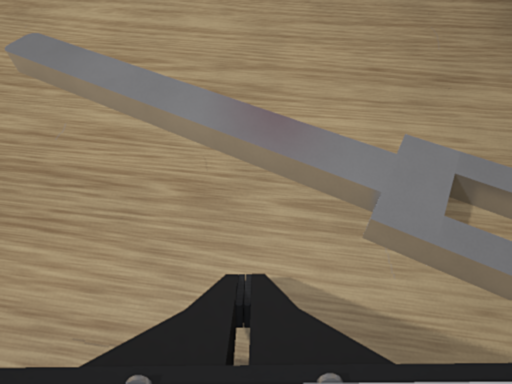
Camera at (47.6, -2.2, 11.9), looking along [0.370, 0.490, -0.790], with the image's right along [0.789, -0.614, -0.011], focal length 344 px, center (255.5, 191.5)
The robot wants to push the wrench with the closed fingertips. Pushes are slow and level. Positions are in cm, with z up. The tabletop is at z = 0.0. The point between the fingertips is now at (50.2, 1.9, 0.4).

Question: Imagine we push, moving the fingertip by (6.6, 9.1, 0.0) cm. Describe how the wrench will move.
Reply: It slides, and turns counterclockwise by about 15° (seen from above).

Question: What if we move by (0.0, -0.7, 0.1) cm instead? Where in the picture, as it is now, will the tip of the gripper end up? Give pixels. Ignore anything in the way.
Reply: (257, 296)

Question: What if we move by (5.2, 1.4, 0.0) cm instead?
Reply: (323, 187)
